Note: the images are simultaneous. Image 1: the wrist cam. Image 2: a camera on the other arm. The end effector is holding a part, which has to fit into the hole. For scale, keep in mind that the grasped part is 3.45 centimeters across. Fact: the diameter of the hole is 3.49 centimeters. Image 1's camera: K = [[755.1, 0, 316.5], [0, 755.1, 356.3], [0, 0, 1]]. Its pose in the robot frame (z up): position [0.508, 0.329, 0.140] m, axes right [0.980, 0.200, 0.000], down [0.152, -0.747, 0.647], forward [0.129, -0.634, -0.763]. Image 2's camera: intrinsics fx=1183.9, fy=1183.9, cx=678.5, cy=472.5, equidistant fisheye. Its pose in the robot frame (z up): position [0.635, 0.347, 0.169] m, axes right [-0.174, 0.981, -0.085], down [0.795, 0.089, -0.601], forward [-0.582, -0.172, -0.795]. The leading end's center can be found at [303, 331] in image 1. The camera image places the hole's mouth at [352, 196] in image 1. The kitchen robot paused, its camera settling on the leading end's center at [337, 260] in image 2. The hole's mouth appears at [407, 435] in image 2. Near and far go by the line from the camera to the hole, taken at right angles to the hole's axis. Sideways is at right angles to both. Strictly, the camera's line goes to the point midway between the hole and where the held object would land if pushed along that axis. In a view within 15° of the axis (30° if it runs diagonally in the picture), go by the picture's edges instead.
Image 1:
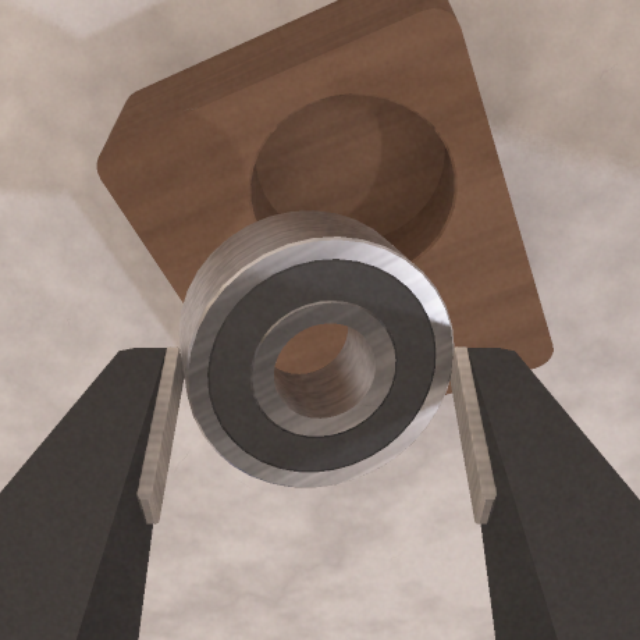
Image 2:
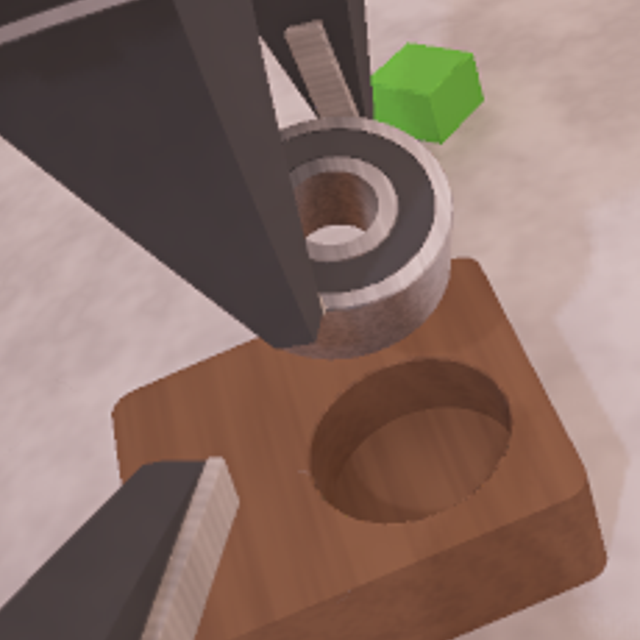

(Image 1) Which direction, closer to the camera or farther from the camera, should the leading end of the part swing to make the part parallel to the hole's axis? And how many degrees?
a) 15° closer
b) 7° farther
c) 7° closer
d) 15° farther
a
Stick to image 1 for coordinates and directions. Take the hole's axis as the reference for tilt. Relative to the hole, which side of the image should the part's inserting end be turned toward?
Right
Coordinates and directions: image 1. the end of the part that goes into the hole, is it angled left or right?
left
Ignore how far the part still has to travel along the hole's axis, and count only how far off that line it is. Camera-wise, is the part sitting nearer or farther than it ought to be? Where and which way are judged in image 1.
farther
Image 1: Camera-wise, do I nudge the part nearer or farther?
nearer
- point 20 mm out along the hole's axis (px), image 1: [357, 260]
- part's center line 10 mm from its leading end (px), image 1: [319, 360]
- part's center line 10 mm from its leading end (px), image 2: [334, 221]
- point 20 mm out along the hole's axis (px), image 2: [374, 353]
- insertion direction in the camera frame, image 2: [0.08, 0.60, 0.79]
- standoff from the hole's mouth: 32.8 mm
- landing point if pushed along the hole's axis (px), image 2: [393, 400]
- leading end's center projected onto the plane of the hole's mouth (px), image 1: [305, 214]
